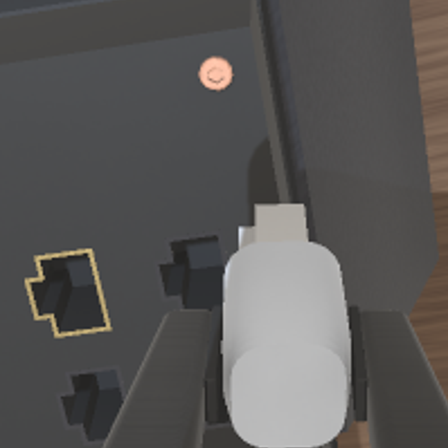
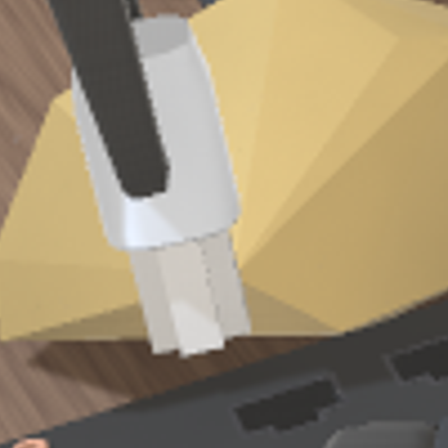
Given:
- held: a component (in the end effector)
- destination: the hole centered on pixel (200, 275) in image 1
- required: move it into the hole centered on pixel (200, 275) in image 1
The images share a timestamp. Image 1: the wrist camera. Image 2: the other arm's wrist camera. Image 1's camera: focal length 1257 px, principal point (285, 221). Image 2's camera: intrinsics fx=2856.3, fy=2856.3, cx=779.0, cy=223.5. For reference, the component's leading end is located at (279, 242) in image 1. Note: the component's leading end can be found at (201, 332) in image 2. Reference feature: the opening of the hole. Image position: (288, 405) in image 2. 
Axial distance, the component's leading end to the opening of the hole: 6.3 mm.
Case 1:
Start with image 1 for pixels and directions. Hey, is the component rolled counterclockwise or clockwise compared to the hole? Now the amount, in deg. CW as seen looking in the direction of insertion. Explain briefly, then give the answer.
Across its tip, its midline runs from (247, 242) to (311, 241)
Matched to the hole, that would run from (247, 246) to (311, 237)
So it's rolled about 9° clockwise
=> 9° clockwise
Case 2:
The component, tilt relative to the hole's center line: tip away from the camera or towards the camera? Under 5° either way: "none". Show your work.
If it were straight, the component would be seen about 25° from end-on
It's seen about 27° from end-on
Its tail end leans 27 - 25 = 2° away from the camera, so its tip points towards the camera
=> none
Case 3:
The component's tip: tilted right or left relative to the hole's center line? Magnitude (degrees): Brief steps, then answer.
Tip at (279, 242)
30 mm back along its center line: (286, 358)
If it were straight, that would be at (281, 351)
The difference has a component of 5.1 px right
At about 8.73 px/mm, that's 5.1 / 8.73 = 0.6 mm
Its tail end leans asin(0.6 / 30) = 1° that way, so its tip points left
=> 1° left
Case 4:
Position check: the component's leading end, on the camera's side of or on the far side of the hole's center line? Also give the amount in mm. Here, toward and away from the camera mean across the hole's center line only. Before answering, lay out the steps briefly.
Image 1: tip at (279, 242), hole at (200, 275)
Image 2: tip at (201, 332), hole at (288, 405)
Let g be the gap along the axis, d the offset away from image 1's camera, and s the offset to the right in image 1
s ≈ 10.7 mm
In image 1 it looks -5.7 mm out along the axis: 0.45 g + 0.89 d - 0.06 s = -5.7
In image 2 it looks 11.2 mm out along the axis: 0.88 g - 0.05 d + 0.48 s = 11.2
Solving: g = 6.4 mm, d = -8.9 mm
=> 8.9 mm to the camera's side
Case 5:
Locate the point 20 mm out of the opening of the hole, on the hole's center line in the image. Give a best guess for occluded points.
(193, 343)
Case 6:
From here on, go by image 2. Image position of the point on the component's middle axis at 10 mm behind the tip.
(183, 258)
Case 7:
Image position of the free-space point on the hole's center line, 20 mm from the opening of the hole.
(248, 257)
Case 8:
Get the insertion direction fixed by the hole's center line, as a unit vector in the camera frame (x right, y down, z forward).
[0.15, 0.87, 0.46]
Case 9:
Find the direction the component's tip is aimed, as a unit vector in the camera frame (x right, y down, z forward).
[0.13, 0.89, 0.44]
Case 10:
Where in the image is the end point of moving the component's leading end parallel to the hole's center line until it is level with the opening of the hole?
(214, 377)
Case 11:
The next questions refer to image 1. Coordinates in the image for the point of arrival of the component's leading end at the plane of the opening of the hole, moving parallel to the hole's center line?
(279, 223)
